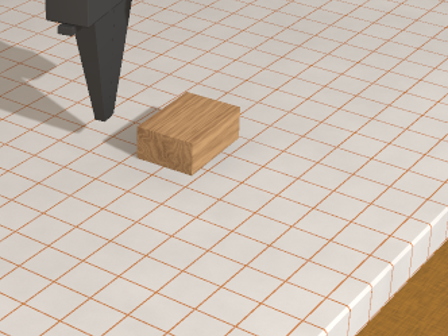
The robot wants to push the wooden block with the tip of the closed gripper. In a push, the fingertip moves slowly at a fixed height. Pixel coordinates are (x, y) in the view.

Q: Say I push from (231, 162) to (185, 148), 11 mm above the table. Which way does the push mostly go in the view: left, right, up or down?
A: left

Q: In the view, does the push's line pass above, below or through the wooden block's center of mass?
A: Below it

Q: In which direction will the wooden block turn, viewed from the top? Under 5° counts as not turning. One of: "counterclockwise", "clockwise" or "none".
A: clockwise
